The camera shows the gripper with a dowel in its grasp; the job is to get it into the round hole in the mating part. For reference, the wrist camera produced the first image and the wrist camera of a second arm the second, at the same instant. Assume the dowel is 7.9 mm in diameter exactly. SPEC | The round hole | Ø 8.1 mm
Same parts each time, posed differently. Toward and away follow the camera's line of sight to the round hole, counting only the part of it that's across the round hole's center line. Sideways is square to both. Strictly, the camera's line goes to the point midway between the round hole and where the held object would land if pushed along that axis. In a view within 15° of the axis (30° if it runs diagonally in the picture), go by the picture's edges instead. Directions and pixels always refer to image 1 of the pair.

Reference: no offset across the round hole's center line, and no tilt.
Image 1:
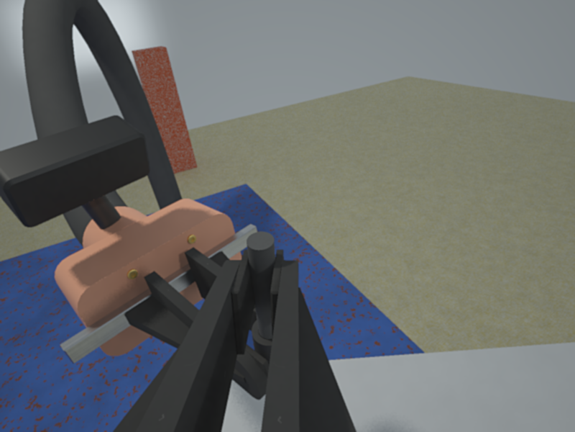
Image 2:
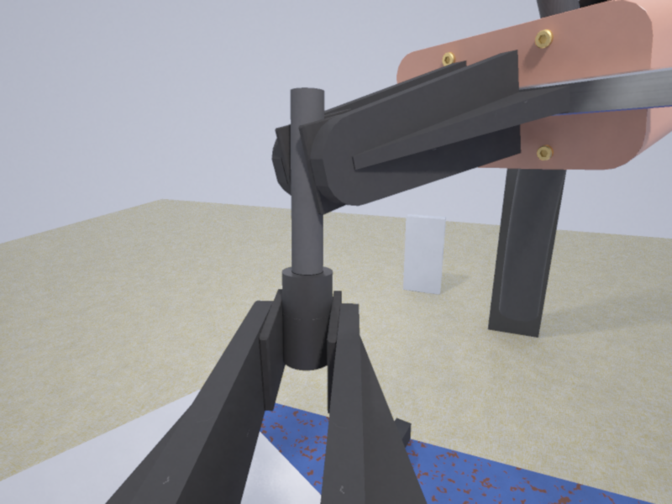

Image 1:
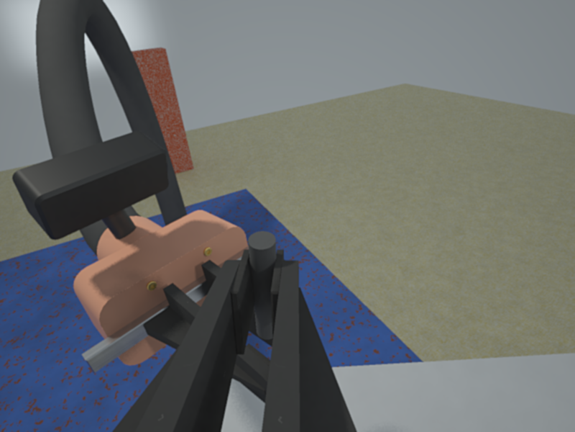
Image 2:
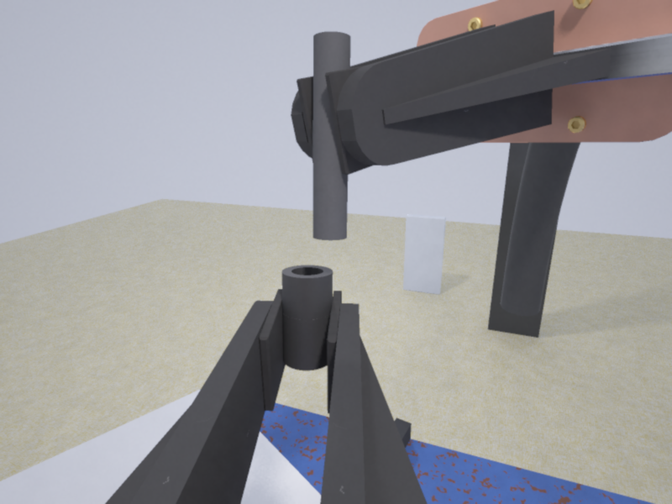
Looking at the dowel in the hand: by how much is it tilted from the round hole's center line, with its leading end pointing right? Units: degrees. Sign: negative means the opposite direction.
0
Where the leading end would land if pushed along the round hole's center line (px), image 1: (268, 345)

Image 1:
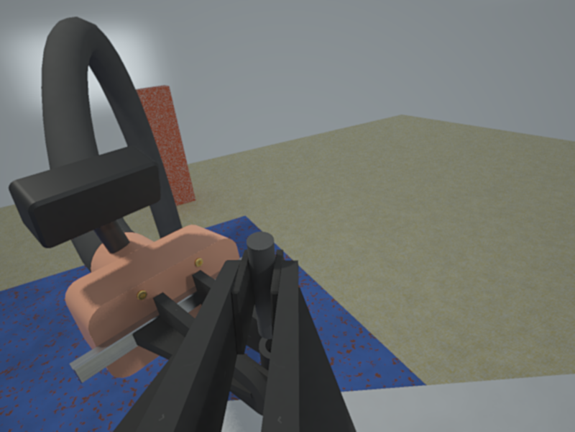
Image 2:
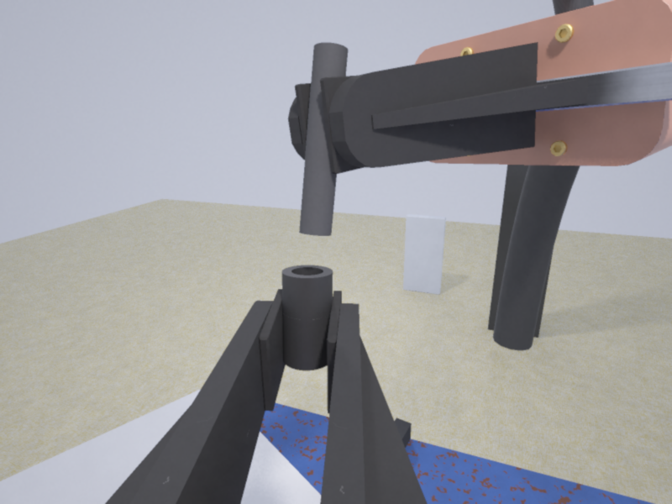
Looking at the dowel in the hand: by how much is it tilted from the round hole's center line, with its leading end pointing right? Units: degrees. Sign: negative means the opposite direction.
1
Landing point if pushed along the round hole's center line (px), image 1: (270, 346)

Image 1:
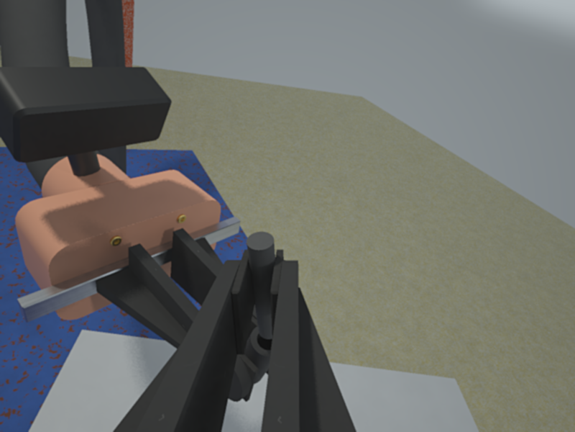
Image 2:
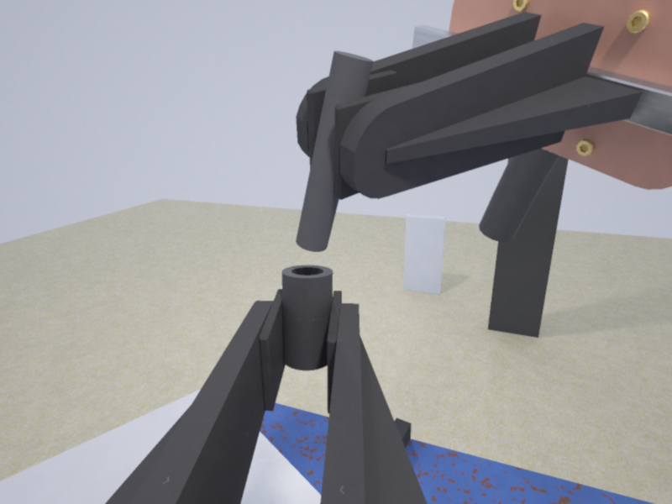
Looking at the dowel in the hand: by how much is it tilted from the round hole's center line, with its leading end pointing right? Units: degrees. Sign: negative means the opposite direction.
21
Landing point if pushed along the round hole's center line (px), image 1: (263, 339)

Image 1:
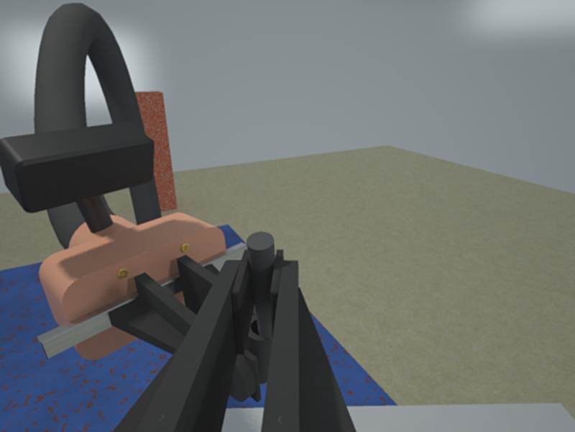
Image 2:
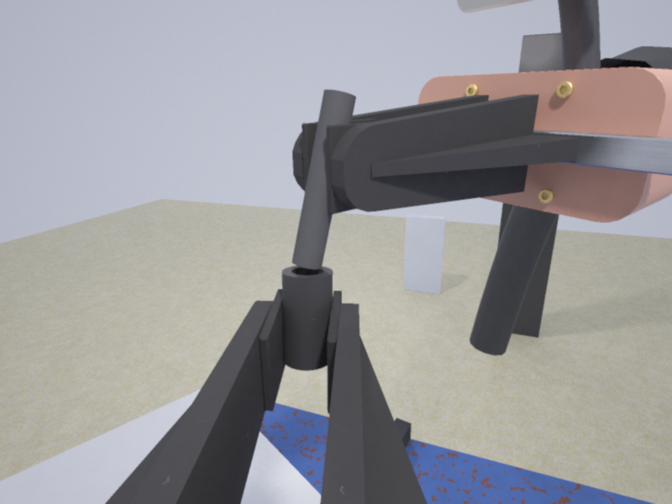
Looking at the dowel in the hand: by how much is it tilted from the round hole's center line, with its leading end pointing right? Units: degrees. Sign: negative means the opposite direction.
6
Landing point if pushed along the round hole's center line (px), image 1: (269, 331)
